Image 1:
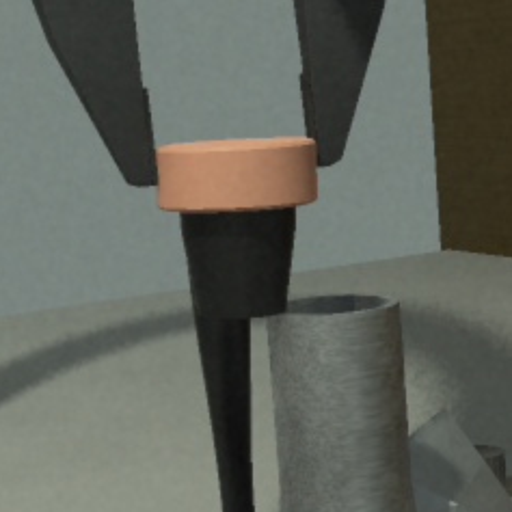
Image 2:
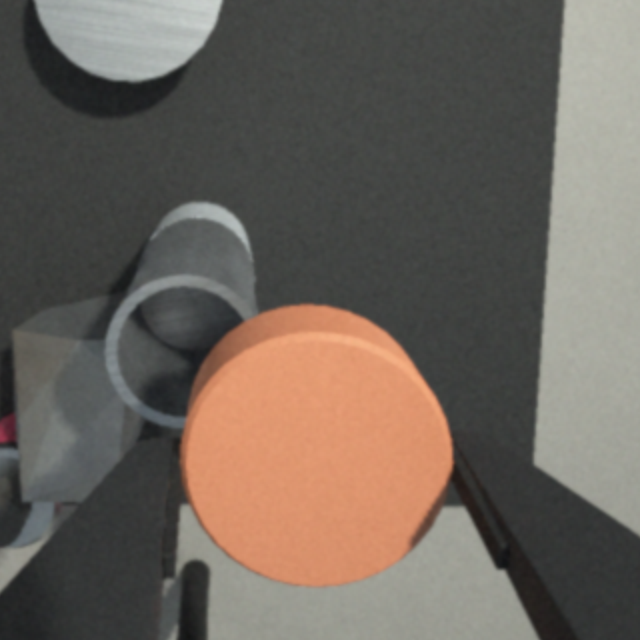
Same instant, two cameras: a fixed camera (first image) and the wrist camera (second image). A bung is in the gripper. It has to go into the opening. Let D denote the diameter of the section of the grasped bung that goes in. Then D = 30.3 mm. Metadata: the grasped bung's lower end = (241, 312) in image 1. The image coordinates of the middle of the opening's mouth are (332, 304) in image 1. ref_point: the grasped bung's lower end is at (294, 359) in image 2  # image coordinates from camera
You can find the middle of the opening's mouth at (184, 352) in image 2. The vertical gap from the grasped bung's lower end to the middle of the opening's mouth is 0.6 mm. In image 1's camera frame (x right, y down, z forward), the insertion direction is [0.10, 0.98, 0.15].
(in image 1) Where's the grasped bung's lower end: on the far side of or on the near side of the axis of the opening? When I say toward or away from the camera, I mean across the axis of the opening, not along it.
near side

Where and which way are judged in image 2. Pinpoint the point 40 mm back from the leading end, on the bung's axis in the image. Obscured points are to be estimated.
(312, 449)

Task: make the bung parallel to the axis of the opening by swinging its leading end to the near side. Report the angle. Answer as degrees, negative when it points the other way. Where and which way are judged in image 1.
-1

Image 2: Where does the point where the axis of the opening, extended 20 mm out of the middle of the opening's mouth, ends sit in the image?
(179, 389)

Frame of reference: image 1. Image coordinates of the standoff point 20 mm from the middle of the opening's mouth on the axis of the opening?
(326, 231)

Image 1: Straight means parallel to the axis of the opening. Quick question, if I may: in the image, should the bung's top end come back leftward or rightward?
It should come back 2° leftward.

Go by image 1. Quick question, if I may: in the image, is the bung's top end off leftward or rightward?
It is off 2° rightward.

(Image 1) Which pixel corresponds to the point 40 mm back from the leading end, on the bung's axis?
(235, 162)

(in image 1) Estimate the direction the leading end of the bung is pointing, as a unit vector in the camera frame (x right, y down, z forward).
[0.06, 0.99, 0.14]

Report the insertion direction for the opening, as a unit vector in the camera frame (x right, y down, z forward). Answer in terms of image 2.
[0.00, -0.12, 0.99]

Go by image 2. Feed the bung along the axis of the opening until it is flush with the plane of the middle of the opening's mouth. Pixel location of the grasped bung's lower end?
(294, 358)

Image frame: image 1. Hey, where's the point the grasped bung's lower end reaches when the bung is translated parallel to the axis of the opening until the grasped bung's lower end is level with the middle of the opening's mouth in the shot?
(242, 314)
